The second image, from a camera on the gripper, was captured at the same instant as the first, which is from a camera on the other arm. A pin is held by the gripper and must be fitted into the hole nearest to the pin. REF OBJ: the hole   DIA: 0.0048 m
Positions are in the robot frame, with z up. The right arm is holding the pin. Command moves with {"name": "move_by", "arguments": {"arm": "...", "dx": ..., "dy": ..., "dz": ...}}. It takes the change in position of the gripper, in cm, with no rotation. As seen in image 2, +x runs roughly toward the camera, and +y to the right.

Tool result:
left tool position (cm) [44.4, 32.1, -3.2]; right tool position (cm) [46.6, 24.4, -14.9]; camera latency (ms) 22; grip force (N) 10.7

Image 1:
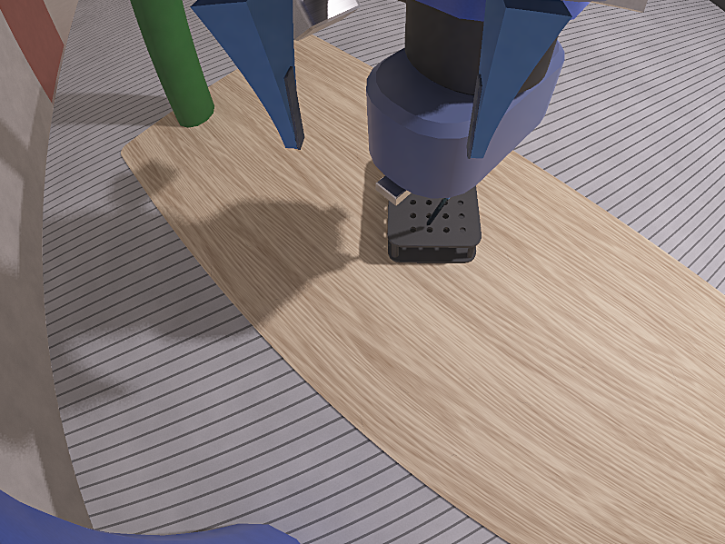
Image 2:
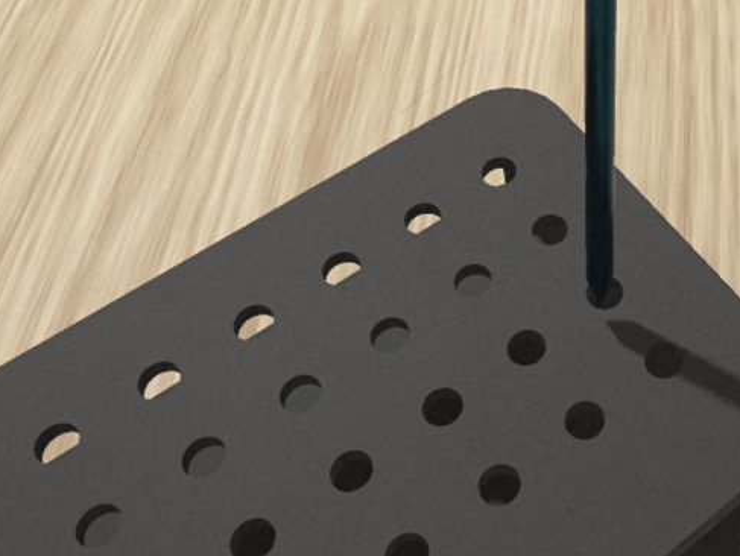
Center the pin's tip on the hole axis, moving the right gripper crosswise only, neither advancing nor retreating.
{"name": "move_by", "arguments": {"arm": "right", "dx": -0.3, "dy": 0.0, "dz": 0.0}}
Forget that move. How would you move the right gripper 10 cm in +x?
{"name": "move_by", "arguments": {"arm": "right", "dx": 10.0, "dy": 0.0, "dz": 0.0}}
